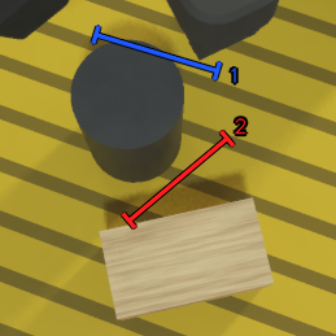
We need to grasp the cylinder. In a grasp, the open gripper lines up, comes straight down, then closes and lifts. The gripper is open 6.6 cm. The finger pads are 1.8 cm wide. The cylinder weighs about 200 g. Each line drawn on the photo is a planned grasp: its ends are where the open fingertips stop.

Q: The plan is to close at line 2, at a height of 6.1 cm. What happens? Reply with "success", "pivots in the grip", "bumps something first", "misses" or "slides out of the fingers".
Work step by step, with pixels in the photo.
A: Open fingertips: [129, 220] and [227, 138]
Way in: clear.
Between the pads: nothing. They close 0.7 cm to the side of it.
Answer: misses
